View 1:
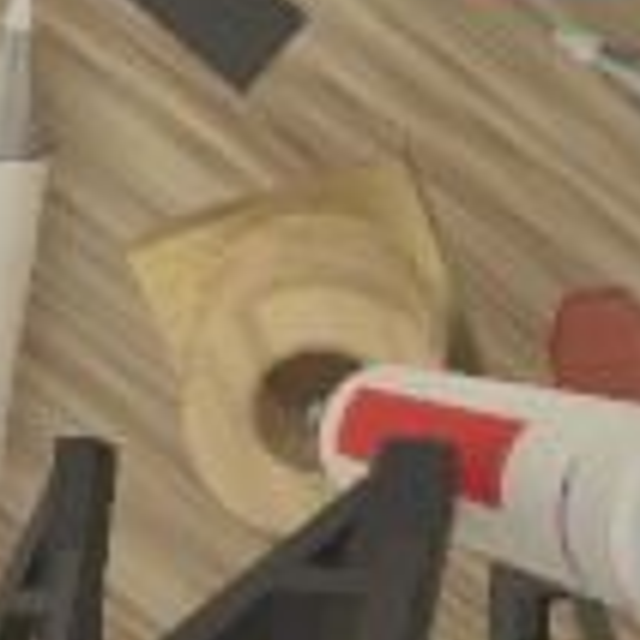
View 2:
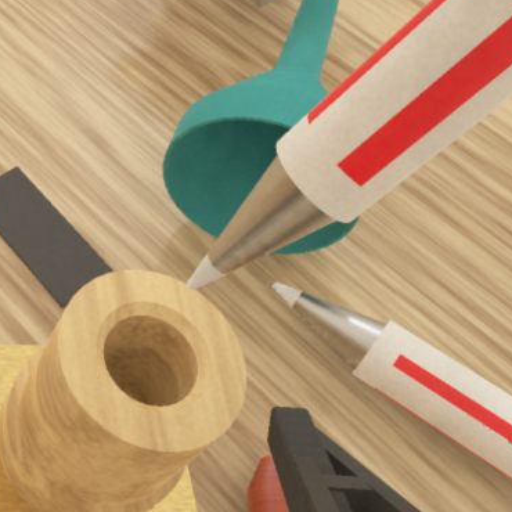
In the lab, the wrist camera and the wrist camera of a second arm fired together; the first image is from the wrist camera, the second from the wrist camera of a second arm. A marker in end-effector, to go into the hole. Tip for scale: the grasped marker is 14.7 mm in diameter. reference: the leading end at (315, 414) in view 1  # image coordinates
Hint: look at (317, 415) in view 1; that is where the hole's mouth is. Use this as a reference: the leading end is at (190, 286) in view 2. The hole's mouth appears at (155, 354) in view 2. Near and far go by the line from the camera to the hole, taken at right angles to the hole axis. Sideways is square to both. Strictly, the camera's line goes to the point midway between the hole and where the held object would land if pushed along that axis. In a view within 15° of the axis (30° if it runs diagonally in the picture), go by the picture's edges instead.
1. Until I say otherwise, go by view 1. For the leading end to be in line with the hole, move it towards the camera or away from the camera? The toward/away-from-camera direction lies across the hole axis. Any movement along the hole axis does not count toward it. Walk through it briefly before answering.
View 1: leading end at (315, 414), hole at (317, 415)
View 2: leading end at (190, 286), hole at (155, 354)
Let g be the gap along the axis, d the offset away from view 1's camera, and s the offset to the right in view 1
s ≈ -0.3 mm
In view 1 it looks -0.2 mm out along the axis: 0.33 g + 0.94 d = -0.2
In view 2 it looks 11.6 mm out along the axis: 0.58 g - 0.74 d + 0.34 s = 11.6
Solving: g = 13.7 mm, d = -5.0 mm
Answer: away

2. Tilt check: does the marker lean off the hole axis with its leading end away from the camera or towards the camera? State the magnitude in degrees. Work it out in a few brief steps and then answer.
Leading end at (315, 414)
50 mm back along its center line: (477, 460)
If it were straight, that would be at (316, 600)
The difference has a component of 117.9 px towards the camera
At about 10.45 px/mm, that's 117.9 / 10.45 = 11.3 mm
Its rear end leans asin(11.3 / 50) = 13° that way, so its leading end points away from the camera
Answer: 13° away

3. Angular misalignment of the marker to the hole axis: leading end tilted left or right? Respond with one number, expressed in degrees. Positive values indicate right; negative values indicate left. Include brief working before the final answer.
Leading end at (315, 414)
50 mm back along its center line: (477, 460)
If it were straight, that would be at (316, 600)
The difference has a component of 163.3 px right
At about 11.24 px/mm, that's 163.3 / 11.24 = 14.5 mm
Its rear end leans asin(14.5 / 50) = 17° that way, so its leading end points left
Answer: -17
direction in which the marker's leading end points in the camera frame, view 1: [-0.43, 0.05, 0.90]
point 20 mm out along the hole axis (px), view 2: (205, 292)
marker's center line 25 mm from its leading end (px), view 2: (311, 183)
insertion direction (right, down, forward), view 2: [-0.30, 0.54, 0.78]
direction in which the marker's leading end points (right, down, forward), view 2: [-0.60, 0.58, 0.55]
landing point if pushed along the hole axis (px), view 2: (157, 328)
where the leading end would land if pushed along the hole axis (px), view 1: (315, 378)

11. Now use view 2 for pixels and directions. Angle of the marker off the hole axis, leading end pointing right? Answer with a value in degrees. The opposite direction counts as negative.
-10

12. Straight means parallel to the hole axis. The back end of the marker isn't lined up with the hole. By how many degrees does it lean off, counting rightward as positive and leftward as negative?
+10°
